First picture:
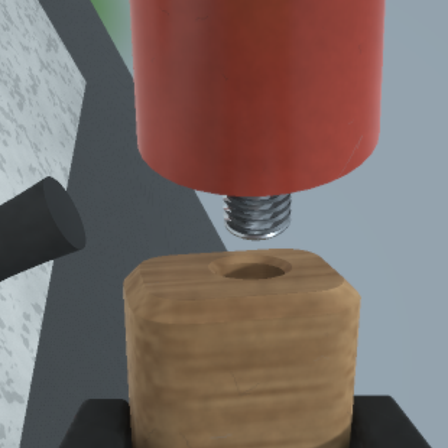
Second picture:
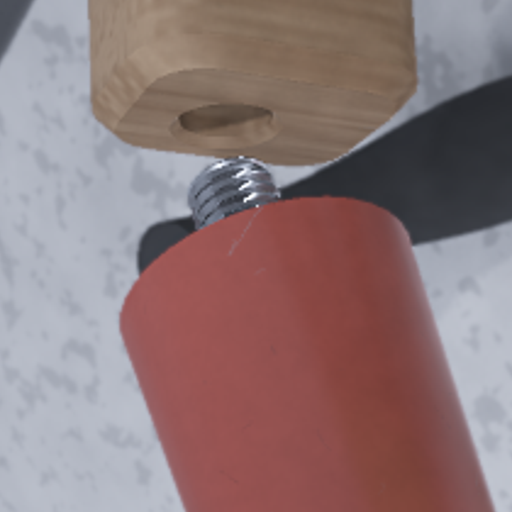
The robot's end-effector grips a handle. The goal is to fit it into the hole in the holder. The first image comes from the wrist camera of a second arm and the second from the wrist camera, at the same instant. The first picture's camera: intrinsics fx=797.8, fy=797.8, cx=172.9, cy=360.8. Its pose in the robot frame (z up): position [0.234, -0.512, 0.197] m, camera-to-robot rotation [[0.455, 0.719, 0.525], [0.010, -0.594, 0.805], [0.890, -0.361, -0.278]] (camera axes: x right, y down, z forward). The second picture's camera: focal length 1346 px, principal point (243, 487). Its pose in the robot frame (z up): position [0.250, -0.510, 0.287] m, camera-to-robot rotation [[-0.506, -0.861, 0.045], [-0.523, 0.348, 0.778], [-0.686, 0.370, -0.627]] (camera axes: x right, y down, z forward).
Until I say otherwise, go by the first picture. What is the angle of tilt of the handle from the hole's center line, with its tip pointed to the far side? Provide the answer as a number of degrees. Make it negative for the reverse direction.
21

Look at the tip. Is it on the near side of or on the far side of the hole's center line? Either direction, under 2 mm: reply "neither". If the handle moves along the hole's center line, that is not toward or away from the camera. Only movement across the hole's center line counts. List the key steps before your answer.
The first picture: tip at (256, 221), hole at (249, 266)
The second picture: tip at (228, 183), hole at (226, 127)
Let g be the gap along the axis, d the offset away from the first picture's camera, and s the offset to the right in the first picture
s ≈ 0.9 mm
In the first picture it looks 6.4 mm out along the axis: 0.96 g + 0.29 d = 6.4
In the second picture it looks 0.0 mm across the axis (right is positive): -0.62 d - 0.79 s = 0.0
Solving: g = 7.0 mm, d = -1.1 mm
Final answer: neither

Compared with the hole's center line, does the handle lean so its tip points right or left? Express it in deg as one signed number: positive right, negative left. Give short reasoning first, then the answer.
Tip at (256, 221)
20 mm back along its center line: (256, 91)
If it were straight, that would be at (259, 76)
The difference has a component of 3.5 px left
At about 7.64 px/mm, that's 3.5 / 7.64 = 0.5 mm
Its rear end leans asin(0.5 / 20) = 1° that way, so its tip points right
Final answer: 1

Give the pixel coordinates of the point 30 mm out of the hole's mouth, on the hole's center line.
(253, 53)

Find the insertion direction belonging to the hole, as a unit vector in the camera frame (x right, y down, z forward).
[0.02, 0.91, 0.40]

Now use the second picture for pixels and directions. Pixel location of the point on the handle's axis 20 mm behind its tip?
(280, 336)

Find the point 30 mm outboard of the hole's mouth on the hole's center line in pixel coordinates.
(237, 391)

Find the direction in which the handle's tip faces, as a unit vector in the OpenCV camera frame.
[-0.27, -0.88, 0.39]

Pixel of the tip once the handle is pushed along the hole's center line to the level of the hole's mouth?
(225, 121)

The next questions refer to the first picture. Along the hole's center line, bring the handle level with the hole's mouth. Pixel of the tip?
(256, 268)

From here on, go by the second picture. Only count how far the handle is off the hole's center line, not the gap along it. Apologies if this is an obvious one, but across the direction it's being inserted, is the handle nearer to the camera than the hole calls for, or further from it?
nearer

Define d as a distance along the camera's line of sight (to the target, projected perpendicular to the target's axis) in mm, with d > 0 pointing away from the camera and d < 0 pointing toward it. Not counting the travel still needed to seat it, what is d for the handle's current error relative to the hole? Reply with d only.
-1.5
